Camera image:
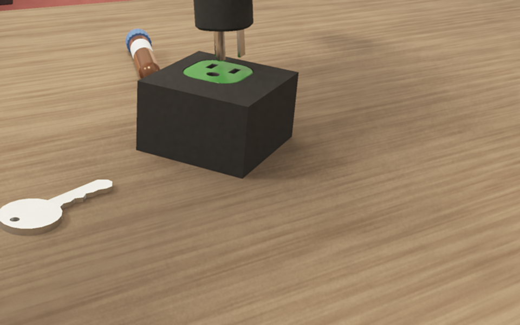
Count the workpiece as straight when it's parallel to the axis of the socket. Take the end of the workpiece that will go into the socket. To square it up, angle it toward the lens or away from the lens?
Away from the lens

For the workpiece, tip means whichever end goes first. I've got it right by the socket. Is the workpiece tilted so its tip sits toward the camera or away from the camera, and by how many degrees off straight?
Tip toward the camera, 5°

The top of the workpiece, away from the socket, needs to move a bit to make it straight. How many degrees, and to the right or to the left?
7° to the right

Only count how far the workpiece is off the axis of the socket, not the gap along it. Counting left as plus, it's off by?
-3.3 mm

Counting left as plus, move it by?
3.3 mm

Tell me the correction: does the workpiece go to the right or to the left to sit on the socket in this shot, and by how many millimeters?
To the left, 3.3 millimeters

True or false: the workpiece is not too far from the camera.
False

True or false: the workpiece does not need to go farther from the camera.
True
